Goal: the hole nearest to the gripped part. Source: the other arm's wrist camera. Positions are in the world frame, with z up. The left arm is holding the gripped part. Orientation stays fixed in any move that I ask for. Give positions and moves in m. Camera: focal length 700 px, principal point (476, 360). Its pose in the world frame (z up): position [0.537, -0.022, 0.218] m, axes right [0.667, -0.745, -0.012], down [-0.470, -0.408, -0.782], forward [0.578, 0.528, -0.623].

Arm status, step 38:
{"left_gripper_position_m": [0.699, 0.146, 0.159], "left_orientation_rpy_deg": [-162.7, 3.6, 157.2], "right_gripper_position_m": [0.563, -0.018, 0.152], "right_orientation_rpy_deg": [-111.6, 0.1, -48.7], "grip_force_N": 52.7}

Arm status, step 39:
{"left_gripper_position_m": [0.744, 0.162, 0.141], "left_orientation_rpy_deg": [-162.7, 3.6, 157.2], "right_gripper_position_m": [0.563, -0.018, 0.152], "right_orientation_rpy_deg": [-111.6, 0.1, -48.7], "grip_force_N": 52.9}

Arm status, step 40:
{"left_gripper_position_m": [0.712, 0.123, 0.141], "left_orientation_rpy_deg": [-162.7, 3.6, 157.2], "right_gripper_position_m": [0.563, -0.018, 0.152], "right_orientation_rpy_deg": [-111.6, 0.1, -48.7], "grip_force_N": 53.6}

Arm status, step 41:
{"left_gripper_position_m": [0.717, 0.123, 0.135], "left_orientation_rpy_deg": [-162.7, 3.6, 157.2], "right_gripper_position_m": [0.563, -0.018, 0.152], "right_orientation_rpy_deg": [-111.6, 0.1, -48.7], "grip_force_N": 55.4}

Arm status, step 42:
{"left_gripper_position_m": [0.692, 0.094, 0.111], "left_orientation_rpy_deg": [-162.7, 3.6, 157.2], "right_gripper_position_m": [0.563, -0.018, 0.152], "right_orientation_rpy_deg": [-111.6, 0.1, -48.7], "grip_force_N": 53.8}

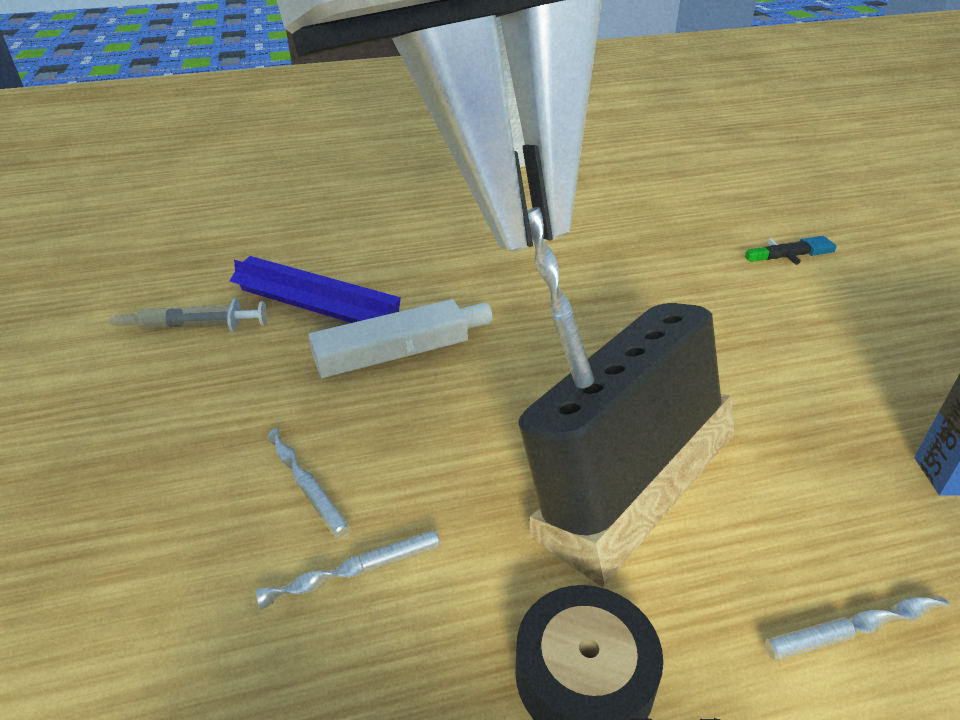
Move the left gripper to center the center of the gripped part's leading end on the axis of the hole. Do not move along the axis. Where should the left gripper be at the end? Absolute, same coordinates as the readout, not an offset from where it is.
[0.694, 0.092, 0.112]

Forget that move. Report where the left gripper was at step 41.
[0.717, 0.123, 0.135]

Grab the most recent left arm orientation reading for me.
[-162.7, 3.6, 157.2]

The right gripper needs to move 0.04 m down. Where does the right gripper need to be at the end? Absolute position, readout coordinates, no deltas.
[0.563, -0.018, 0.112]
